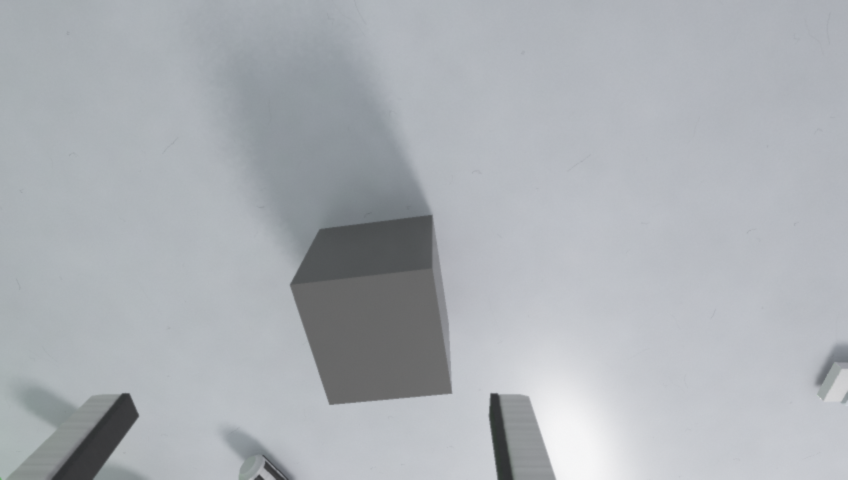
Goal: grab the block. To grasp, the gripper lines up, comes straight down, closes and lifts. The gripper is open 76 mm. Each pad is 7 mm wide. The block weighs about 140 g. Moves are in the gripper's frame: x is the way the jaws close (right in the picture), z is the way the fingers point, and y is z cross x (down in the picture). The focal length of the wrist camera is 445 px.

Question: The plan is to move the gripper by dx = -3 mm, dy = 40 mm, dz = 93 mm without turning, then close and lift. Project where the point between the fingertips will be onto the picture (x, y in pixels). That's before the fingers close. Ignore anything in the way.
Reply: [367, 306]

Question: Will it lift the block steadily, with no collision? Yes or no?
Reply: Yes

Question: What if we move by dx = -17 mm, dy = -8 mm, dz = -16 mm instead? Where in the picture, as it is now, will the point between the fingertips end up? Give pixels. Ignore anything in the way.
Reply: [188, 443]

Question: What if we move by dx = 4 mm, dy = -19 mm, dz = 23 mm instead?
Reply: [340, 269]
